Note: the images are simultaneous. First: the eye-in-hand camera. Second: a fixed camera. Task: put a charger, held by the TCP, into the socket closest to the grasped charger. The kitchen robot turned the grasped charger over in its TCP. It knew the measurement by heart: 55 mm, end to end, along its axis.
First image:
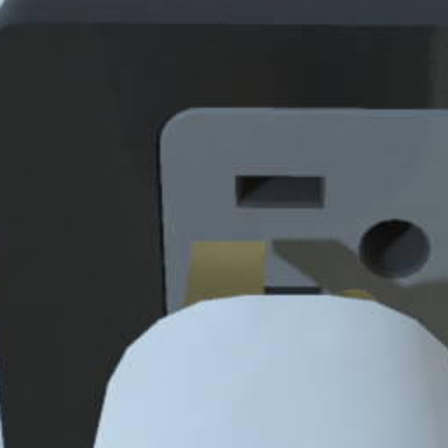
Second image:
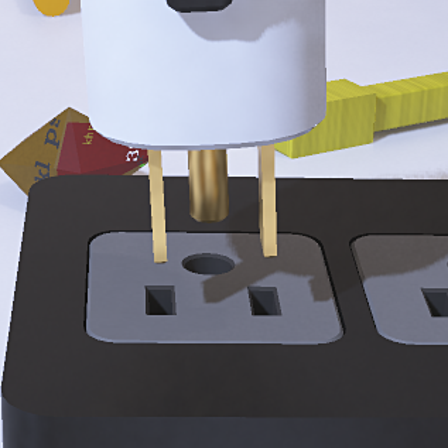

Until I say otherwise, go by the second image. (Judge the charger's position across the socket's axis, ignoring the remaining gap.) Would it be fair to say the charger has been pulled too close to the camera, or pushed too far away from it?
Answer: pulled
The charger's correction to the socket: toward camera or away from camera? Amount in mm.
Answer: Away from camera, 4.3 mm.
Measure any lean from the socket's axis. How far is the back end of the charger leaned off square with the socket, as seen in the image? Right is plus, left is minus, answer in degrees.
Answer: -4°
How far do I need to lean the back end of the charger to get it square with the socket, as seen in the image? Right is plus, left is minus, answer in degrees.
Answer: 4°
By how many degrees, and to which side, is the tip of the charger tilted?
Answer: 4° to the right
